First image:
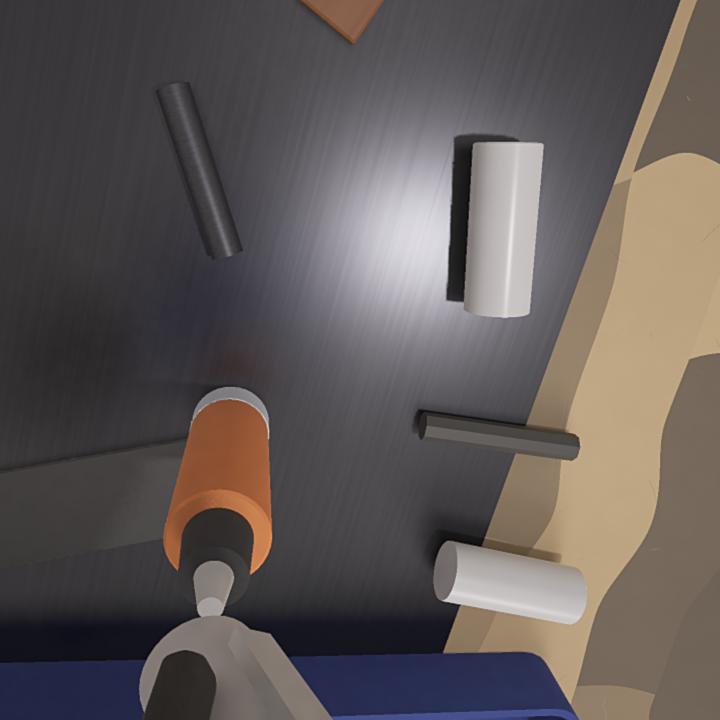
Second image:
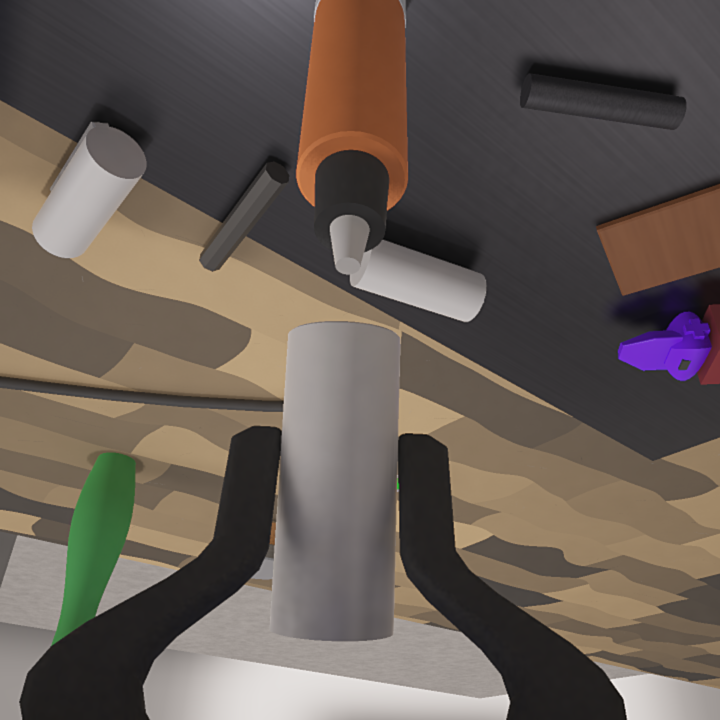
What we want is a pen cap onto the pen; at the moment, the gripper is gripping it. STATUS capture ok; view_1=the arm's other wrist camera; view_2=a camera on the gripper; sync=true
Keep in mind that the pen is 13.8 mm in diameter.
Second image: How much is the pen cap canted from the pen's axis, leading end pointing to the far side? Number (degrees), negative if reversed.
-21

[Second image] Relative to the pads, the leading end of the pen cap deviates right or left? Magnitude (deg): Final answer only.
0 degrees
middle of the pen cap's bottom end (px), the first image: (202, 673)
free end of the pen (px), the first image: (210, 608)
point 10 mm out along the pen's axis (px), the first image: (205, 650)
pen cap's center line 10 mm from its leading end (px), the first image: (222, 714)
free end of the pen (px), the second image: (347, 266)
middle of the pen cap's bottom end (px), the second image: (344, 336)
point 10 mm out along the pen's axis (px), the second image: (345, 313)
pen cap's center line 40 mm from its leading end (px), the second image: (332, 610)
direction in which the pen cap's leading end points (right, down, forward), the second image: [0.04, -0.97, 0.23]
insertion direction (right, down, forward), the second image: [0.03, -0.83, 0.56]
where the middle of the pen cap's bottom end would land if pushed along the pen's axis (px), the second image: (347, 265)
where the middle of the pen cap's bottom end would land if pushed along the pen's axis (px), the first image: (209, 608)

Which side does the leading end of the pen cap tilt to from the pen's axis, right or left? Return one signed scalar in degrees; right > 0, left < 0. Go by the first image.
-18
